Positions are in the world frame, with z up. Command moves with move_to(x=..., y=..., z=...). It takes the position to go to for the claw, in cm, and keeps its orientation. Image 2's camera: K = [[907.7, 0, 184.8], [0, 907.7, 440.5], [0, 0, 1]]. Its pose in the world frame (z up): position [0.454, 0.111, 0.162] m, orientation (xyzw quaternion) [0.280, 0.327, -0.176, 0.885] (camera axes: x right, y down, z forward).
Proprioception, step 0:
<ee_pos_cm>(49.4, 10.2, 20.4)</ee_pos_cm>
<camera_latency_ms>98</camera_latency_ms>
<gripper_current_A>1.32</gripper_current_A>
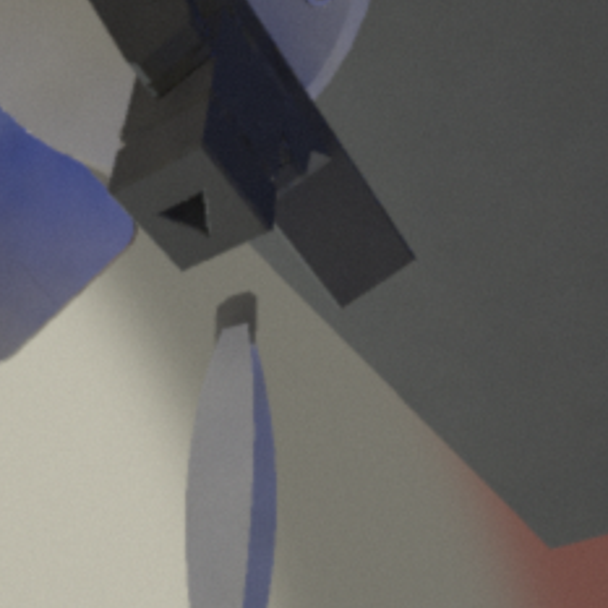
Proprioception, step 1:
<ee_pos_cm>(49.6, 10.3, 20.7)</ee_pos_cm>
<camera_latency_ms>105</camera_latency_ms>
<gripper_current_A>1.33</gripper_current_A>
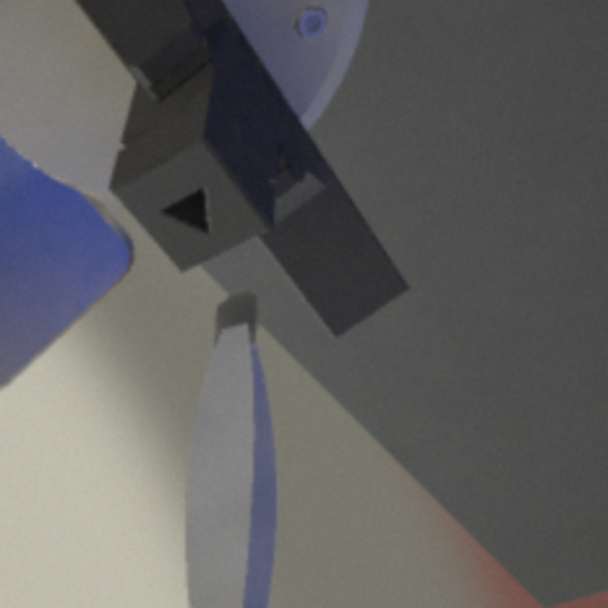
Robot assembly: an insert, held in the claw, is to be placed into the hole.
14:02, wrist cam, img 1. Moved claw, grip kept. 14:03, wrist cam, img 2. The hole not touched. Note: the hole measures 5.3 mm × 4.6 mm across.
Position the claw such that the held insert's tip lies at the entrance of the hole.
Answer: move_to(x=48.6, y=10.1, z=20.4)
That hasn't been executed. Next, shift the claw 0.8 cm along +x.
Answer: move_to(x=50.4, y=10.3, z=20.7)
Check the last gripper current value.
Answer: 1.33 A
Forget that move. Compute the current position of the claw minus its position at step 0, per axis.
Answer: (0.2, 0.1, 0.3)
